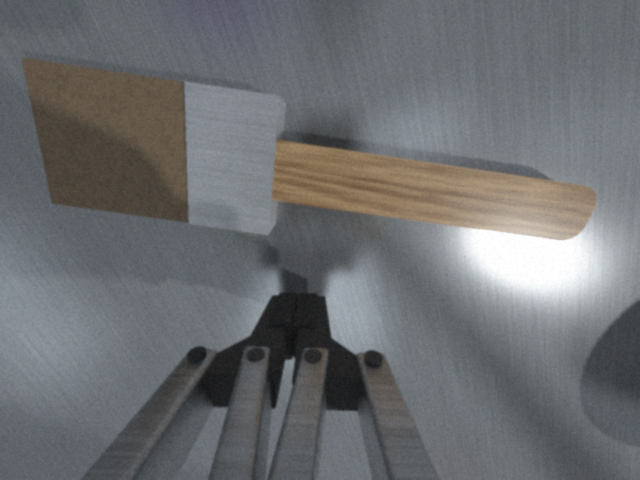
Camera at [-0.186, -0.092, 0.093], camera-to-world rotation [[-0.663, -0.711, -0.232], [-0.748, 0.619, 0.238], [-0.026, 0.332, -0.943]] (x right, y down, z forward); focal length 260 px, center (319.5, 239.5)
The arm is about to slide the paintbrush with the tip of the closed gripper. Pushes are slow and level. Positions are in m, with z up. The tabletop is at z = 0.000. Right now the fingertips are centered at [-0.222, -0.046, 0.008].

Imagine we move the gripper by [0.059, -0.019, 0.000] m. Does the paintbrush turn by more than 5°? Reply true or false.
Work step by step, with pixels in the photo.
The push goes from [298, 308] to [213, 152].
In the photo, it goes mostly up.
The center of mass is at [276, 169].
The push's line passes left of the center of mass.
Pushing up, left of the center of mass, turns it clockwise.
Answer: true
